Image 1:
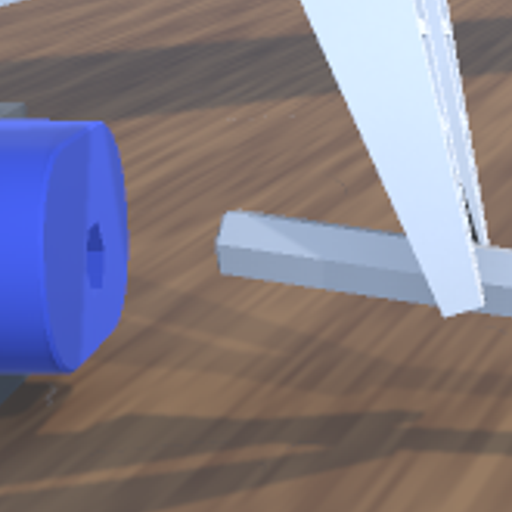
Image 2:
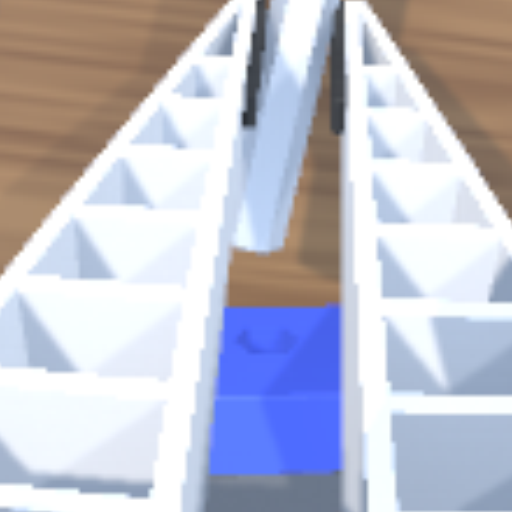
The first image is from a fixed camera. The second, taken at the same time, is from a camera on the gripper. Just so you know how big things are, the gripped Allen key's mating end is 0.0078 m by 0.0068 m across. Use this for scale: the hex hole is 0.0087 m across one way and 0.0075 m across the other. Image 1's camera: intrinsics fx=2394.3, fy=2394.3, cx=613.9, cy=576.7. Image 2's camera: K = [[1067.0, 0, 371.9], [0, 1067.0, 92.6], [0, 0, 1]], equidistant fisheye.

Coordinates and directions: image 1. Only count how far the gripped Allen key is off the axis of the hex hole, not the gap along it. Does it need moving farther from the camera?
No.
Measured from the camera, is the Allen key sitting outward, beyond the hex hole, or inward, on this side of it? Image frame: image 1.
Outward
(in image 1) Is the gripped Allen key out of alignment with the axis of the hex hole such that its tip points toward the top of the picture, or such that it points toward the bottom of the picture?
Up
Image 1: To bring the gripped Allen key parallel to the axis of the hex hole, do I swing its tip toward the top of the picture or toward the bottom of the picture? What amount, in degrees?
Down, 7 degrees
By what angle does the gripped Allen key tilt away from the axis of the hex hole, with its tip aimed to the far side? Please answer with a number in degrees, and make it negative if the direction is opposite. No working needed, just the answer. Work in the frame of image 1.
10
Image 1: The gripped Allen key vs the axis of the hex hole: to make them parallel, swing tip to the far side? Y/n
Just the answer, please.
No
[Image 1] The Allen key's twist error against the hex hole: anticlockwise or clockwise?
The twist error is clockwise.
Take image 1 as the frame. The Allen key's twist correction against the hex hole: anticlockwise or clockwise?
The twist correction is anticlockwise.
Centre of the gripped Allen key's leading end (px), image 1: (226, 241)
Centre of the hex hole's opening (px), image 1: (95, 259)
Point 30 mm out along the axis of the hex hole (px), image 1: (368, 261)
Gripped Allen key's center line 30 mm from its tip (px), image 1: (488, 279)
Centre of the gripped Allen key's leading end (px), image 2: (250, 244)
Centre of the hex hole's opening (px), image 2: (266, 339)
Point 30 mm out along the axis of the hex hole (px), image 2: (271, 113)
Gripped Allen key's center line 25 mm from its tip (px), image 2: (295, 43)
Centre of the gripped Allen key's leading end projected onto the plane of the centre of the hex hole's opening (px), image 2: (249, 346)
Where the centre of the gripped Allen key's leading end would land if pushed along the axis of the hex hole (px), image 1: (99, 239)
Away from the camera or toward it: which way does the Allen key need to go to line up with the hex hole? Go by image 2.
away
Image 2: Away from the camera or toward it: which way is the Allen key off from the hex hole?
toward
